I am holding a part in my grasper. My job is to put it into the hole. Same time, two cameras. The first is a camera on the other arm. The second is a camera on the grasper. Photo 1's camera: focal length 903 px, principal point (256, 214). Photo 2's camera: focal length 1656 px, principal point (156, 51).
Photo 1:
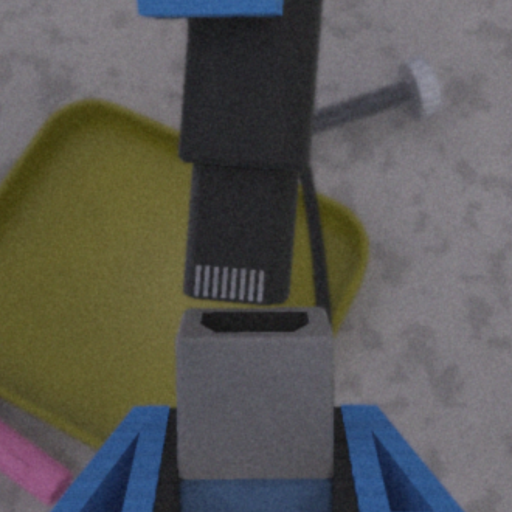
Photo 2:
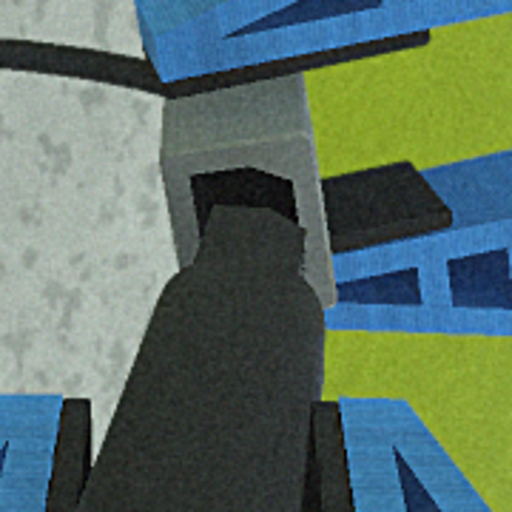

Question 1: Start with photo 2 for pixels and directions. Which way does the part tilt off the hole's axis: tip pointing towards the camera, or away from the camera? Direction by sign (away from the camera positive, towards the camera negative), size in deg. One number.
4
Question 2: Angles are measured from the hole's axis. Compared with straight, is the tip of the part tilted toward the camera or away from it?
The tip is tilted 4° away from the camera.
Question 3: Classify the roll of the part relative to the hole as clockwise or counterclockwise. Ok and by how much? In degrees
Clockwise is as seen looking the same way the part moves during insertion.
9° clockwise
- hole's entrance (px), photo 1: (254, 321)
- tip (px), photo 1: (234, 298)
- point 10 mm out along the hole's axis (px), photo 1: (254, 239)
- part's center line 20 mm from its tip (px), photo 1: (247, 131)
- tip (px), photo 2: (259, 270)
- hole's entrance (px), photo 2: (249, 232)
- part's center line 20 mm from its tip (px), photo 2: (234, 368)
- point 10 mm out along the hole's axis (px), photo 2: (252, 282)
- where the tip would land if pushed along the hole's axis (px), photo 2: (258, 255)
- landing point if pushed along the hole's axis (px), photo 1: (234, 322)
